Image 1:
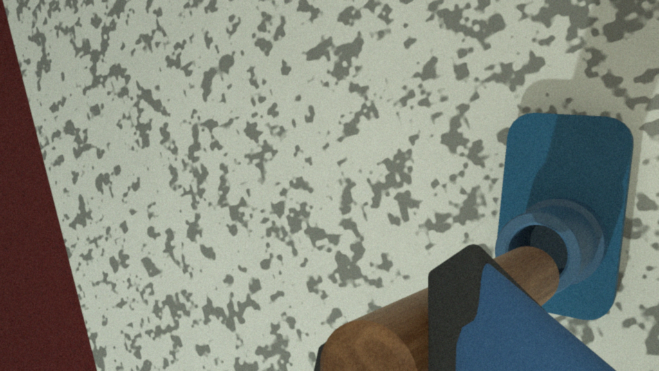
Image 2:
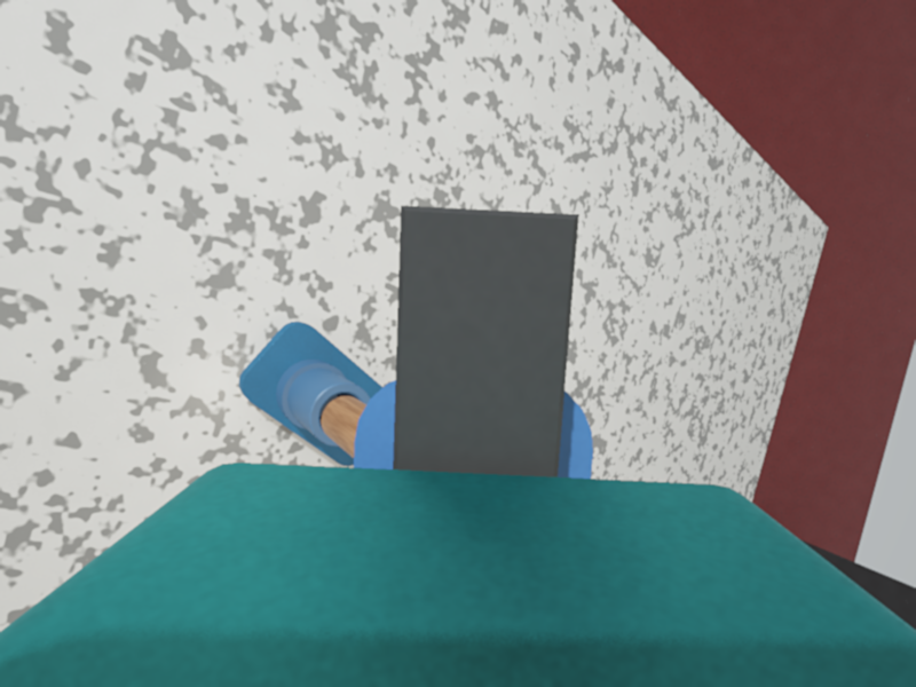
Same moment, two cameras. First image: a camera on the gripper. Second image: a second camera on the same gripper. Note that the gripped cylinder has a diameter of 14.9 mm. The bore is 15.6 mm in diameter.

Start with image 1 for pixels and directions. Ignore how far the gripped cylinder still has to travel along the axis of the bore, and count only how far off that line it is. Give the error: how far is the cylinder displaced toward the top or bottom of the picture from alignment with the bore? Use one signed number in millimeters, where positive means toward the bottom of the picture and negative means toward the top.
+4 mm
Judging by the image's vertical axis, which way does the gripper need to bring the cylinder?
Up
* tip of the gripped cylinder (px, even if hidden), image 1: (530, 274)
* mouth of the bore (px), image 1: (536, 254)
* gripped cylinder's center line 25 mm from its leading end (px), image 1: (503, 291)
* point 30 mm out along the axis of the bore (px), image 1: (507, 270)
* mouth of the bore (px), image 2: (342, 415)
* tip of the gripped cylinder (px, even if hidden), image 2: (342, 417)
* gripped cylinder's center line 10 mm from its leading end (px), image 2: (354, 425)
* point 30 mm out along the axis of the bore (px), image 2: (378, 441)
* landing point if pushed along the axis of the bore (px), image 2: (332, 410)
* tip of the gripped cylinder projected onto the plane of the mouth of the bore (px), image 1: (538, 269)
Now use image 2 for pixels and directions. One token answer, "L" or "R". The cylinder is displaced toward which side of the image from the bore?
L
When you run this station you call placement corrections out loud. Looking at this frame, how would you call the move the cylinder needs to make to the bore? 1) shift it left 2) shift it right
2
